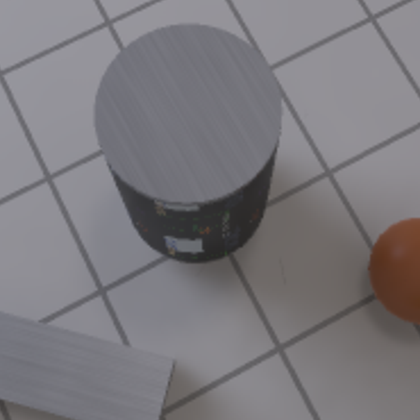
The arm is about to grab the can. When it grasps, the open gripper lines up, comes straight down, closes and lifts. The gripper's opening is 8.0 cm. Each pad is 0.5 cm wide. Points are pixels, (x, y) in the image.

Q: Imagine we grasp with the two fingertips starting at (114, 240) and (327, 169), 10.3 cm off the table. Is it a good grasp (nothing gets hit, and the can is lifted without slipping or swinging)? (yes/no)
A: no
